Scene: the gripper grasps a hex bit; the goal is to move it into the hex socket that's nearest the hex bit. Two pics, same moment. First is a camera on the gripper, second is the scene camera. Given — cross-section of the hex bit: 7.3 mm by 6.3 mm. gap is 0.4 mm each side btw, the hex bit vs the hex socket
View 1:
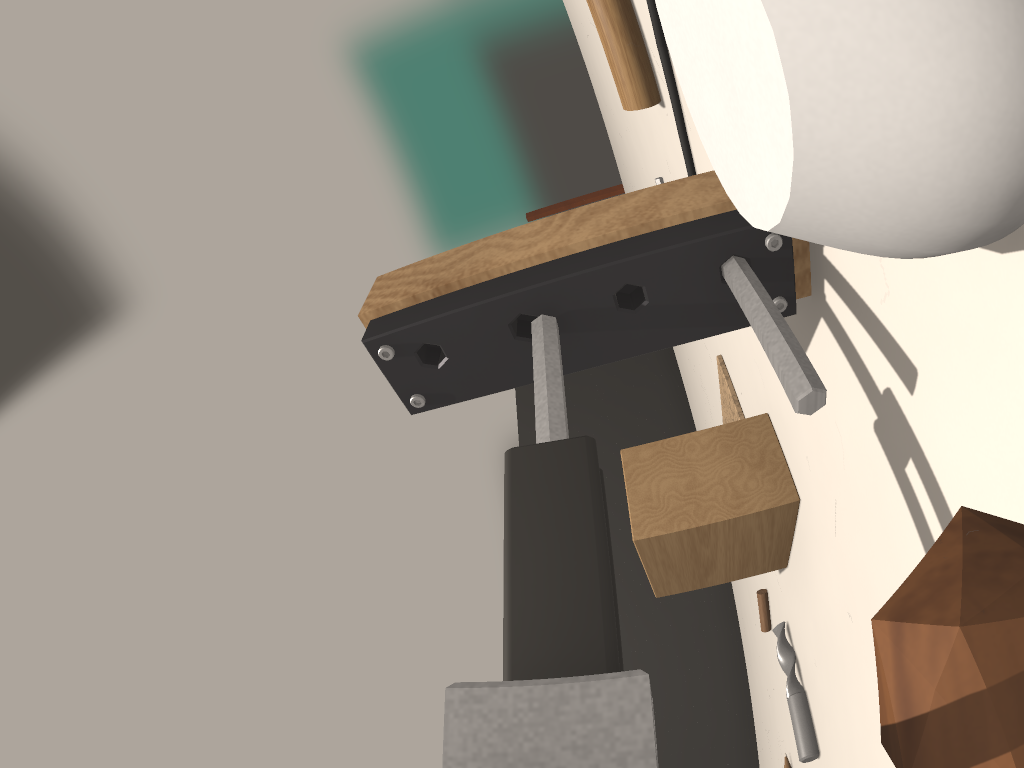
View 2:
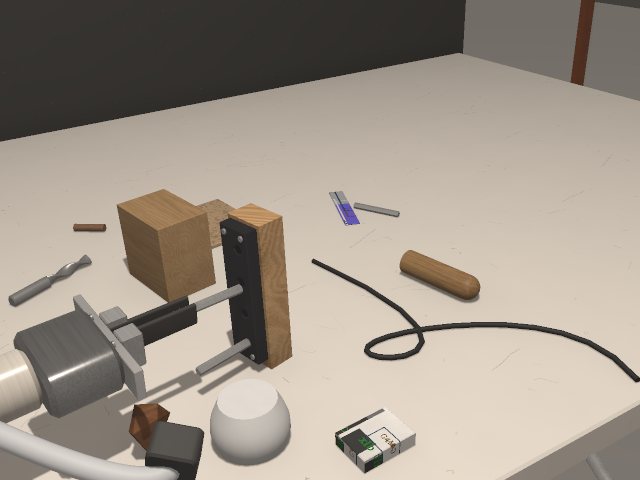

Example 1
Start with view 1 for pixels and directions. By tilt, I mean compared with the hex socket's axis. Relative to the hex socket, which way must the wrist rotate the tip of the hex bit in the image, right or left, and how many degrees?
Right, 2 degrees

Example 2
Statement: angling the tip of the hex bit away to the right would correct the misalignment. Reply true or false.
true

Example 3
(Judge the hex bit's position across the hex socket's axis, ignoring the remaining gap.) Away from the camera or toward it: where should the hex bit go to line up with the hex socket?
Away from it

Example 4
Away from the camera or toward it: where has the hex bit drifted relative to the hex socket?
Toward it

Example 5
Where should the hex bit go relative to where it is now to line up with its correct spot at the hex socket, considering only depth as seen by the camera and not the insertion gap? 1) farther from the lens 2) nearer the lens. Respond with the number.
1

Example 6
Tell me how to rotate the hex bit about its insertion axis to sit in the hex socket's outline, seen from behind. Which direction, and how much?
Counterclockwise, 6 degrees

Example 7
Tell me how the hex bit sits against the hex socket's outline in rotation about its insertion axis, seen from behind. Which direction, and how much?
Clockwise, 6 degrees

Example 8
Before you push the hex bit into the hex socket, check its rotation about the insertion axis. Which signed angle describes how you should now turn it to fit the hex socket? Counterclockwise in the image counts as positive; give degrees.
+6°

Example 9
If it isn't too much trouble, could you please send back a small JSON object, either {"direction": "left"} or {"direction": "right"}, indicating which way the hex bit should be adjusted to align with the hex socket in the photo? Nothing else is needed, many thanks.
{"direction": "left"}

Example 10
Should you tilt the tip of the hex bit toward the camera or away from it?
away
